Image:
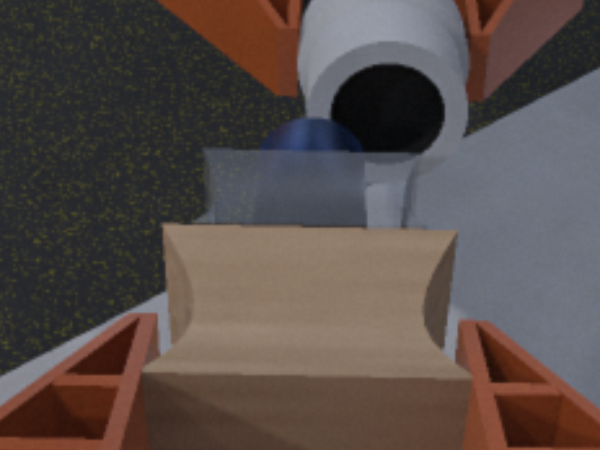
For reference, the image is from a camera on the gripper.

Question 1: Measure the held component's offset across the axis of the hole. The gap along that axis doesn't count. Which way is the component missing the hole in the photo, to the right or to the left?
It's missing it to the left.
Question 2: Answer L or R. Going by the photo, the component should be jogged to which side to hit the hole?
R
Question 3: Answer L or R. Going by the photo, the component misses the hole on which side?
L
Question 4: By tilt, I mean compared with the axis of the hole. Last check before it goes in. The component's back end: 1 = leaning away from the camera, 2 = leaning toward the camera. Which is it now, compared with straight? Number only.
1
